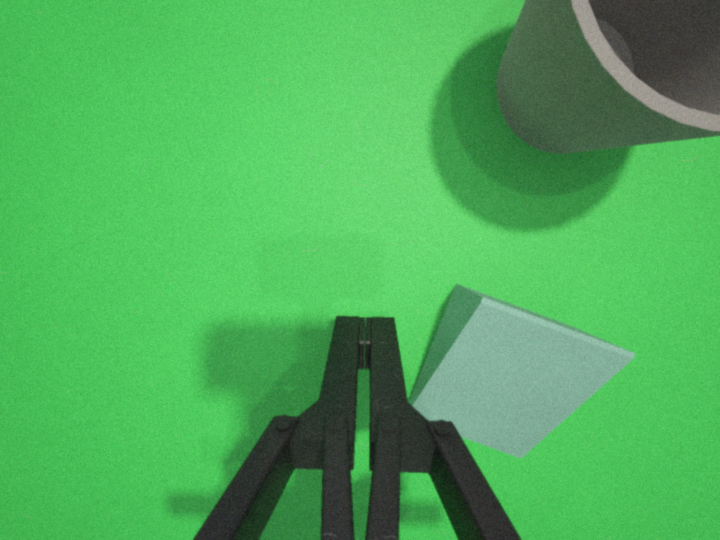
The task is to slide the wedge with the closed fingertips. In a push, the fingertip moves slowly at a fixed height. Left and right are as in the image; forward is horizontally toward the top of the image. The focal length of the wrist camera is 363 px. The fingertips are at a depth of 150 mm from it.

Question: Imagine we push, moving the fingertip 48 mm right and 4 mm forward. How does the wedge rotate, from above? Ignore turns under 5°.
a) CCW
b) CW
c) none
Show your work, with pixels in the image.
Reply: The push goes from (364, 329) to (481, 320).
In the image, it goes mostly right.
The center of mass is at (506, 362).
The push's line passes above the center of mass.
Pushing right, above the center of mass, turns it clockwise.
Answer: b

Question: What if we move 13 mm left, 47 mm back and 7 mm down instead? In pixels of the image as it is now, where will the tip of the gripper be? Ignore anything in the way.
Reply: (336, 429)

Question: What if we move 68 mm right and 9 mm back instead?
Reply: (528, 352)

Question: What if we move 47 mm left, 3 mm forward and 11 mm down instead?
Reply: (260, 317)
